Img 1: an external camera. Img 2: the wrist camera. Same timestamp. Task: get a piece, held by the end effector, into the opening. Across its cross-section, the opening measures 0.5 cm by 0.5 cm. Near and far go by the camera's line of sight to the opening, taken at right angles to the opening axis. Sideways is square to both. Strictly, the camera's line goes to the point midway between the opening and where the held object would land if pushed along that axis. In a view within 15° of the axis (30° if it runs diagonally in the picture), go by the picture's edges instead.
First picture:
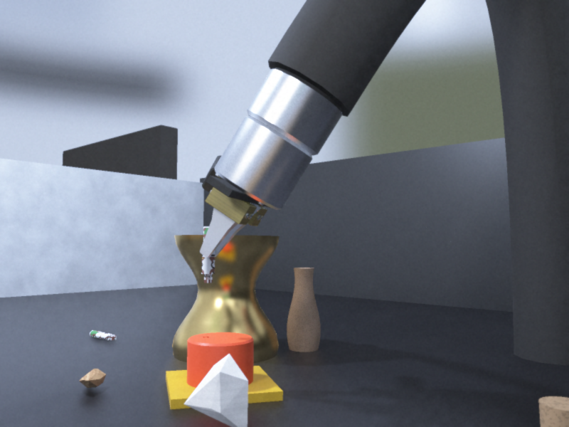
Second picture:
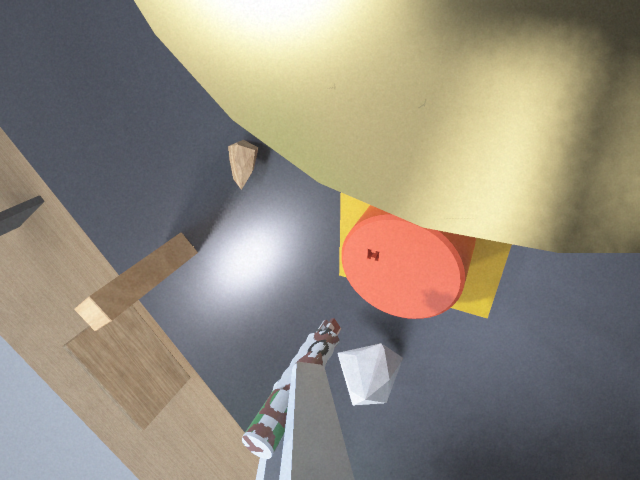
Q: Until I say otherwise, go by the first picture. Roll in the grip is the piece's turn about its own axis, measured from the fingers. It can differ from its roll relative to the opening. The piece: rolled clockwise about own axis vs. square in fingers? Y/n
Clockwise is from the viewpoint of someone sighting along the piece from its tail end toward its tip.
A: yes

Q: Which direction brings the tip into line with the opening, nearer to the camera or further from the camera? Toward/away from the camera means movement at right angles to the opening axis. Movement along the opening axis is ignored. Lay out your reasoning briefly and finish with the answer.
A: The first picture: tip at (208, 282), opening at (206, 337)
The second picture: tip at (332, 324), opening at (373, 255)
Let g be the gap along the axis, d the offset away from the first picture's camera, and s the offset to the right in the first picture
s ≈ 0.9 mm
In the first picture it looks 43.2 mm out along the axis: 0.98 g + 0.18 d = 43.2
In the second picture it looks 26.8 mm out along the axis: 0.63 g - 0.75 d - 0.2 s = 26.8
Solving: g = 43.9 mm, d = 0.9 mm
Answer: nearer

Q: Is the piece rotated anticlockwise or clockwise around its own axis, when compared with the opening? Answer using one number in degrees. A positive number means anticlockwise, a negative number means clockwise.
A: 36

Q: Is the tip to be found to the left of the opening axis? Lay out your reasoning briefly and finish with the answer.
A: Tip at (208, 282), opening at (206, 337)
Gap along the axis ≈ 43.8 mm
Pushed straight in, it lands at (207, 336)
Its miss has a component of 1.1 px to the right
Scale that way ≈ 1.25 px/mm
Offset = 1.1 / 1.25 = 0.9 mm
Answer: no
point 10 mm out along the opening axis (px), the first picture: (206, 324)
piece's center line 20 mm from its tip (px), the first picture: (208, 258)
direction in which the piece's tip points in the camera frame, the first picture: [0.00, 1.00, -0.07]
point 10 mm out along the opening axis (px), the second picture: (364, 268)
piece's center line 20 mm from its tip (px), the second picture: (305, 368)
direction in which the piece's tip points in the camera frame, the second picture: [0.44, -0.50, 0.74]
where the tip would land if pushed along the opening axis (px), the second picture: (375, 254)
